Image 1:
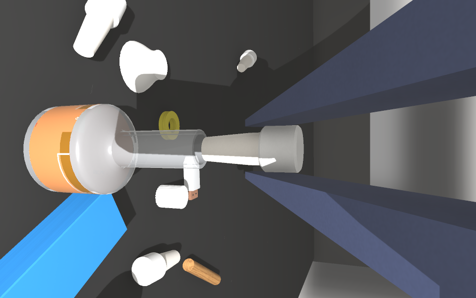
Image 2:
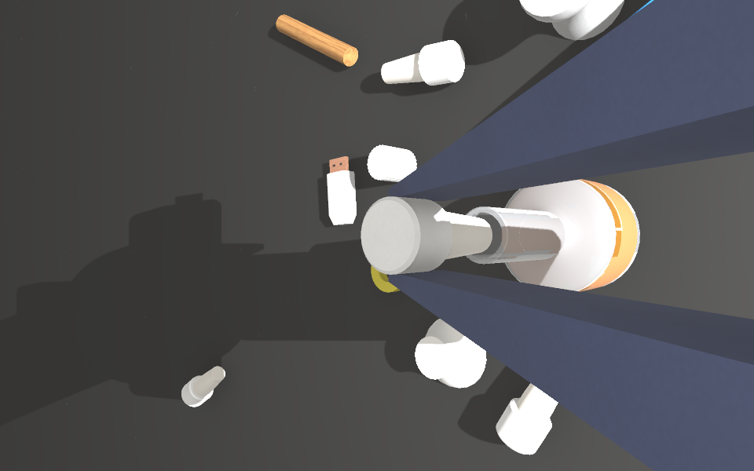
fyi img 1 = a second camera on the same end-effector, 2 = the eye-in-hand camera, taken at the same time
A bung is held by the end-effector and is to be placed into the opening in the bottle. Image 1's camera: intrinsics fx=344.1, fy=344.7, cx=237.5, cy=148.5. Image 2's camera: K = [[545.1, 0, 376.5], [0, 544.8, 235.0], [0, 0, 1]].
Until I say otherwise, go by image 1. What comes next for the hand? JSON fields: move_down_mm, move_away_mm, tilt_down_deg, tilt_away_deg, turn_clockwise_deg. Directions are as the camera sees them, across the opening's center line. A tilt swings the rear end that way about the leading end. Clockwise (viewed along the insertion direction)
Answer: {"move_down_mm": 0.0, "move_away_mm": 0.0, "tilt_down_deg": 0, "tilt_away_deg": 0, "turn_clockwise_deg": 0}
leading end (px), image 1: (206, 149)
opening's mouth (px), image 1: (200, 149)
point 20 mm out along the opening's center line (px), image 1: (240, 149)
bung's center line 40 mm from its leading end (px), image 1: (289, 148)
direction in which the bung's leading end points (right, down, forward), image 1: [-0.94, 0.00, 0.34]
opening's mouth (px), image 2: (481, 235)
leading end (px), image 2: (476, 235)
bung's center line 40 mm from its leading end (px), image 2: (398, 235)
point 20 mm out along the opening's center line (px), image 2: (447, 235)
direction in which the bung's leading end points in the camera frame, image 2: [0.67, 0.00, 0.75]
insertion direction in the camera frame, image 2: [0.66, 0.00, 0.75]
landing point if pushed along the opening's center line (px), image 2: (481, 235)
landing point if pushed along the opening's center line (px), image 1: (200, 149)
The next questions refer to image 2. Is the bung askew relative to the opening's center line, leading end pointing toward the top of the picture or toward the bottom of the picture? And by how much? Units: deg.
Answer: 0 degrees
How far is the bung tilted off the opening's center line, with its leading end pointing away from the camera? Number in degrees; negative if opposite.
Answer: 0
